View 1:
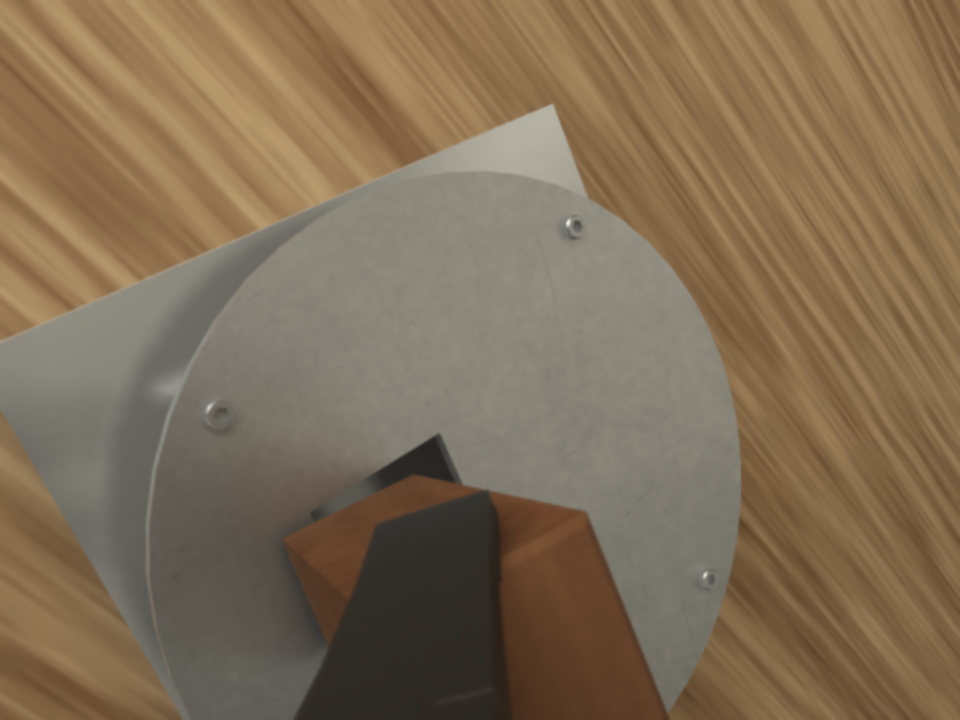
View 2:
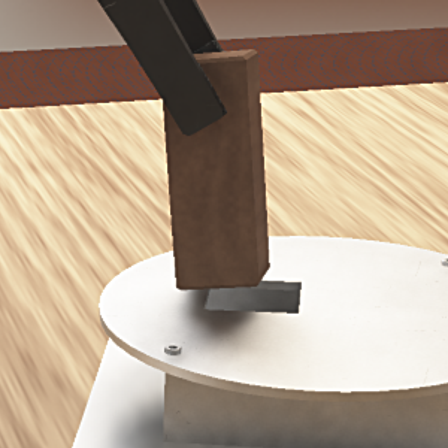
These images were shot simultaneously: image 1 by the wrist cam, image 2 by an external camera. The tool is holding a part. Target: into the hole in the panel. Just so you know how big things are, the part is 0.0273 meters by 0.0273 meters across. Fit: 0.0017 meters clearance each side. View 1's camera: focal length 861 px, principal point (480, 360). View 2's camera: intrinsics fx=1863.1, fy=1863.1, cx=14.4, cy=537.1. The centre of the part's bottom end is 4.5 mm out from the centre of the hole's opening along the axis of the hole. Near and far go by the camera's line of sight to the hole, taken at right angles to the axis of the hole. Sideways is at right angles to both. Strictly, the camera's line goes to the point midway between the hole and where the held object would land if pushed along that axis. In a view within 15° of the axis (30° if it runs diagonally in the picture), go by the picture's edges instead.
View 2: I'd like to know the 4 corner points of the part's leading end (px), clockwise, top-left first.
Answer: (193, 275), (266, 271), (256, 286), (180, 290)

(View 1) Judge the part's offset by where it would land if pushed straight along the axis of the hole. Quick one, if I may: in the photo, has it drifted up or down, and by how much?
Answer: Down, 8.4 mm

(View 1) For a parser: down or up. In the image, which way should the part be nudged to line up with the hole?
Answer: up

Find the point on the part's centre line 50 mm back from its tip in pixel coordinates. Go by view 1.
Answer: (466, 630)

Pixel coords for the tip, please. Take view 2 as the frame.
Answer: (223, 281)

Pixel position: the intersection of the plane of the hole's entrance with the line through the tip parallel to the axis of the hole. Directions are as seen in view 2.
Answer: (223, 293)

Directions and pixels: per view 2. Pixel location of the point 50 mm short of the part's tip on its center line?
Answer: (214, 128)

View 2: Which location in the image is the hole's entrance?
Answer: (253, 295)

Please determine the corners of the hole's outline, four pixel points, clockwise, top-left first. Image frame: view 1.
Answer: (309, 512), (439, 432), (496, 558), (376, 645)

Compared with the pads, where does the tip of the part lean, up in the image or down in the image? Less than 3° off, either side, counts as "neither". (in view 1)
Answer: down

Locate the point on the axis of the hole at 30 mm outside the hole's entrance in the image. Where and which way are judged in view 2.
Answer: (258, 207)

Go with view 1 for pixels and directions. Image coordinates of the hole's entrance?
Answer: (408, 537)

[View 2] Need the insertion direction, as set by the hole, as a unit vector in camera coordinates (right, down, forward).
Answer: [0.01, 0.89, 0.46]

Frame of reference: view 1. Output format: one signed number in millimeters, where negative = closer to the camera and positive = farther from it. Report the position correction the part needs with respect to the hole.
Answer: 5.6

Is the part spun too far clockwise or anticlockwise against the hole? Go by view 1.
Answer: clockwise

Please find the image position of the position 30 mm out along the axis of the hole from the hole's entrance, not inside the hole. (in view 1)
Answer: (486, 571)

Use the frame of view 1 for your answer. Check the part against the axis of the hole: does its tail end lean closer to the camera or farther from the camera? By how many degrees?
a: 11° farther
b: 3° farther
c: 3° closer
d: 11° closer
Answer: d

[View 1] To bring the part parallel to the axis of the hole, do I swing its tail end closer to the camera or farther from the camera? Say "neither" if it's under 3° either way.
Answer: farther

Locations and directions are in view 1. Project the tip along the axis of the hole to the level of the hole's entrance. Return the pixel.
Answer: (366, 564)

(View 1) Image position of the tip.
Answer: (376, 570)
